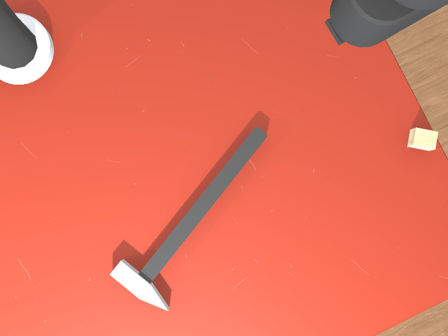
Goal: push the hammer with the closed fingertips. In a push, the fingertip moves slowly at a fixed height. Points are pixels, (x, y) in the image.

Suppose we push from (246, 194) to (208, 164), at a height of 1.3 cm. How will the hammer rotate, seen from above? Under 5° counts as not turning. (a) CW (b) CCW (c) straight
b
